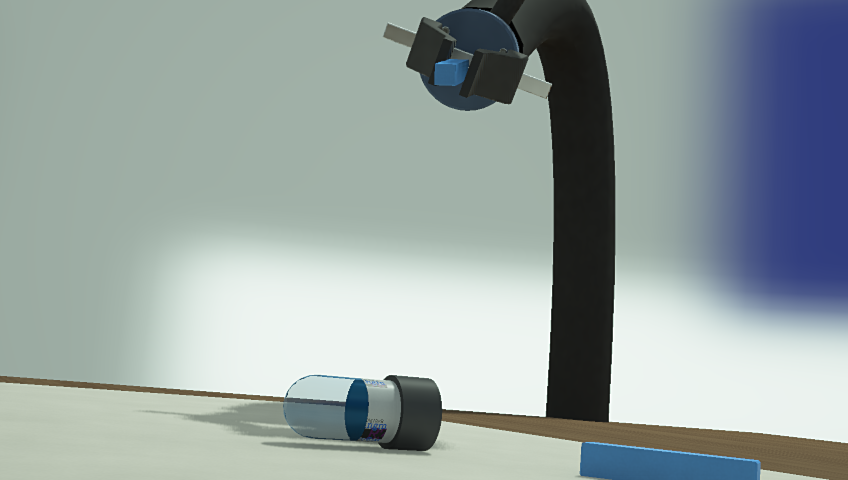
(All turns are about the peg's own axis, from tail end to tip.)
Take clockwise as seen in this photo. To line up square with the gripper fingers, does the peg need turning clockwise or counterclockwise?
clockwise
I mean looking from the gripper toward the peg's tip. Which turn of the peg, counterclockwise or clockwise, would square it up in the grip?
counterclockwise
